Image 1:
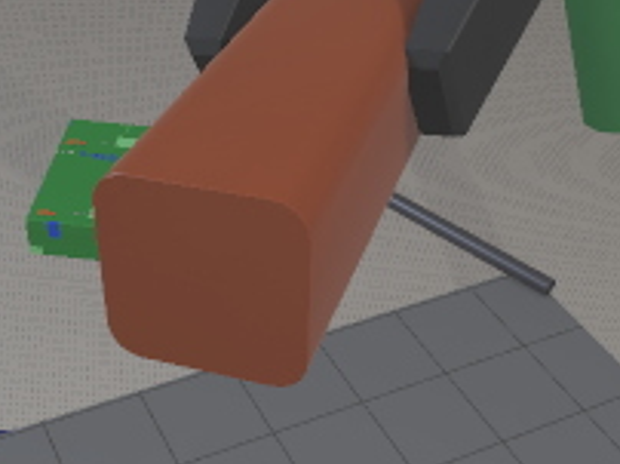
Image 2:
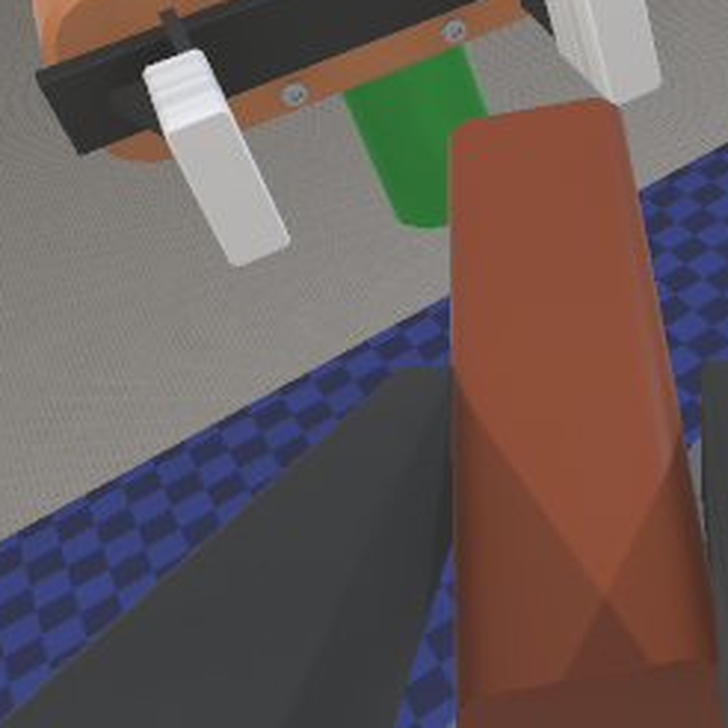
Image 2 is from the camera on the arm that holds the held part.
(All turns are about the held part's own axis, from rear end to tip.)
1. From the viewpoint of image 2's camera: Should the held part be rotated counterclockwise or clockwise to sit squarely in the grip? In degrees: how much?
Clockwise, 7°

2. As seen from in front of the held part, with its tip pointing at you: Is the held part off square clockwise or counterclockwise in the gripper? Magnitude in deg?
Clockwise, 7°

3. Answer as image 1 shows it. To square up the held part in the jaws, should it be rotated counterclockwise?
Yes

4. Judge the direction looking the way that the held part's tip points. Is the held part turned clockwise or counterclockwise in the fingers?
Counterclockwise
